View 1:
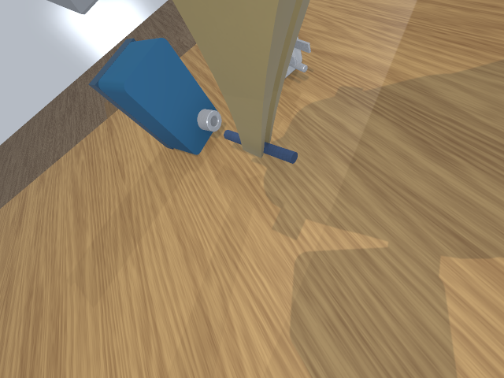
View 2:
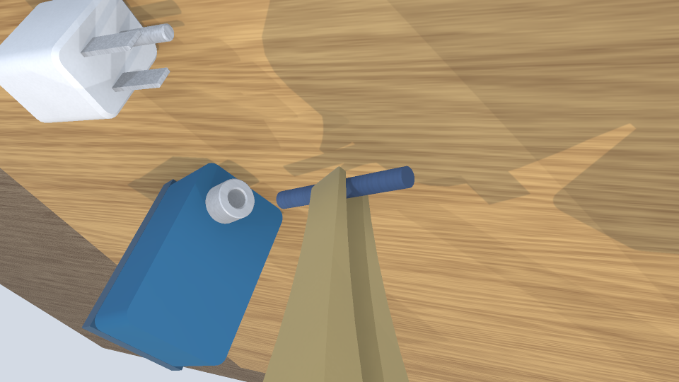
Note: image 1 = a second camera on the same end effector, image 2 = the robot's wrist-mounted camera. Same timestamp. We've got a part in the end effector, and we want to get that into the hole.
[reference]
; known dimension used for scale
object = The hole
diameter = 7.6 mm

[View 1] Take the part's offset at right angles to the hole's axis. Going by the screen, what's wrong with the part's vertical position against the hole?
It's low
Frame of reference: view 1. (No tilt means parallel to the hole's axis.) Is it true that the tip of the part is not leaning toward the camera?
Yes
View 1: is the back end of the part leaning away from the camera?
no
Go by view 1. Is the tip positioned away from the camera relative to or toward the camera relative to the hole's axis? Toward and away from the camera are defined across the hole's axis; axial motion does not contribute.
toward
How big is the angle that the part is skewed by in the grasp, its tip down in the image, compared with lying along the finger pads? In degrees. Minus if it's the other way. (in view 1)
-7
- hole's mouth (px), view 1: [214, 121]
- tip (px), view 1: [227, 134]
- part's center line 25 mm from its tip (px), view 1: [253, 143]
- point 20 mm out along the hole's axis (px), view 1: [234, 124]
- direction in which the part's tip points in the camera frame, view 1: [-0.72, -0.38, 0.58]
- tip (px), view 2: [283, 200]
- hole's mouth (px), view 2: [237, 198]
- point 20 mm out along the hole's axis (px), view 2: [266, 185]
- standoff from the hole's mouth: 18.6 mm
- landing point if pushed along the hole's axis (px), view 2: [255, 210]
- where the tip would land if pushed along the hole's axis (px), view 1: [208, 130]
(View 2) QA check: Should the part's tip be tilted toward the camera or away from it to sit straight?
The tip should be tilted 2° away from the camera.
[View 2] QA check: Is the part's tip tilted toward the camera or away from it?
The tip is tilted 2° toward the camera.
